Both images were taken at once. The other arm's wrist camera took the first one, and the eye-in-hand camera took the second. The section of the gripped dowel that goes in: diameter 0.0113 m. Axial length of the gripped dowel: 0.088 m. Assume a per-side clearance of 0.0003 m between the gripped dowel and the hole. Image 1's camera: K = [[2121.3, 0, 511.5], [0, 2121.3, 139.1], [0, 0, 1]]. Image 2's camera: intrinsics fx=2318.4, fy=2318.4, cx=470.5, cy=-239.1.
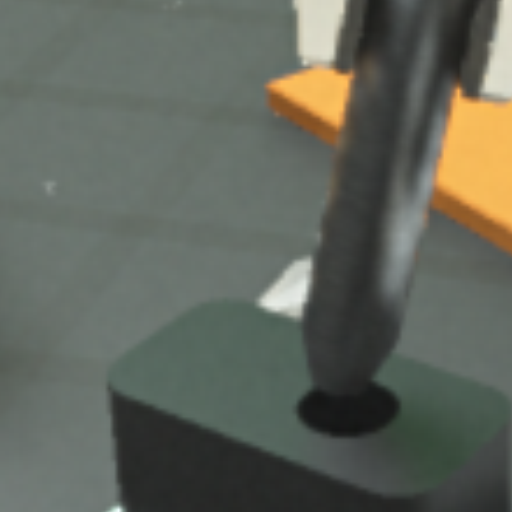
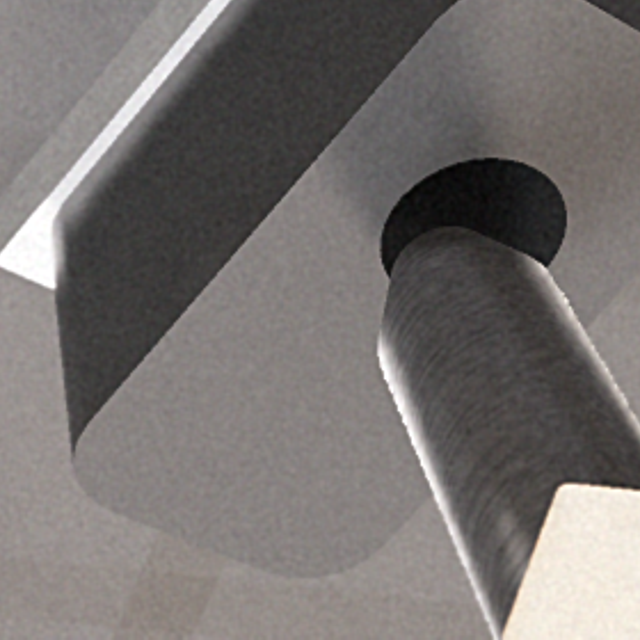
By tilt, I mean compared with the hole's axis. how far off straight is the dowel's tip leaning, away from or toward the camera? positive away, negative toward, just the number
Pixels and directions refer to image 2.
+11°
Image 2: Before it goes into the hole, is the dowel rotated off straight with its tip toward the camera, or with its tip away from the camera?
It's rotated with its tip away from the camera.
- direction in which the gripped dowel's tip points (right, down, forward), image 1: [-0.22, 0.87, 0.45]
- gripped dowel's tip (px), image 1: (338, 378)
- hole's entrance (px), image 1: (348, 407)
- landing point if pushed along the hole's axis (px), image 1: (339, 396)
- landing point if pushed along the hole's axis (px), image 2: (436, 250)
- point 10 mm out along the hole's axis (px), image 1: (345, 332)
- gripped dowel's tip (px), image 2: (444, 276)
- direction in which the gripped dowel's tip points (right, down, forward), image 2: [-0.25, -0.28, 0.93]
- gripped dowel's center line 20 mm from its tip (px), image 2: (538, 462)
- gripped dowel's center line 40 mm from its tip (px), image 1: (407, 68)
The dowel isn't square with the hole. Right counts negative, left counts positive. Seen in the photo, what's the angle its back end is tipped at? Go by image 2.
-5°
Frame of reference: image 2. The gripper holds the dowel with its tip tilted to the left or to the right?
The tip is tilted to the left.
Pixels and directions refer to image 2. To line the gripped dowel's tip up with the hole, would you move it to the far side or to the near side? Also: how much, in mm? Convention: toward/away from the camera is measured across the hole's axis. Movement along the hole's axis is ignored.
near side, 0.2 mm
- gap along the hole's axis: 2.4 mm
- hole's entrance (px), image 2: (474, 234)
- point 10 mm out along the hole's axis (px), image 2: (513, 347)
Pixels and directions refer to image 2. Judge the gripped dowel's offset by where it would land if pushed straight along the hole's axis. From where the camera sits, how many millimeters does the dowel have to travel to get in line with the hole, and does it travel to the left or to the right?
2.5 mm, to the right
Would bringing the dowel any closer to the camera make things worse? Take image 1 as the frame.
No
